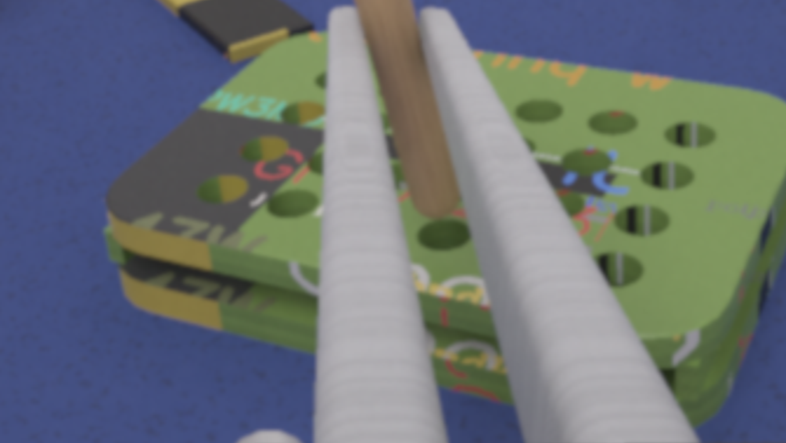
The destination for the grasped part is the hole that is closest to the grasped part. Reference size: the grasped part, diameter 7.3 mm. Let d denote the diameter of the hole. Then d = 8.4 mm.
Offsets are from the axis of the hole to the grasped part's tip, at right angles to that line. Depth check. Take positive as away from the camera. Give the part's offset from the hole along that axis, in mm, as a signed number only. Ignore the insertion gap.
-2.2

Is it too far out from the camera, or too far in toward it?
Too far in toward the camera, 2.2 mm.

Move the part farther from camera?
Yes

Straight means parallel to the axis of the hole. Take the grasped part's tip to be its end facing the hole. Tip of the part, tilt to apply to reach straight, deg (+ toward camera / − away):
5°

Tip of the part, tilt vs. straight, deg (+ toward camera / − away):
-5°

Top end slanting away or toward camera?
toward

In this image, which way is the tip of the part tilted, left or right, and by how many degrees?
Right, 8 degrees

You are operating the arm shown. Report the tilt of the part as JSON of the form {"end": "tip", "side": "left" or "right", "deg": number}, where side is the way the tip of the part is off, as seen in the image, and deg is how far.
{"end": "tip", "side": "right", "deg": 8}

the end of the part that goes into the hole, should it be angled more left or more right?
left
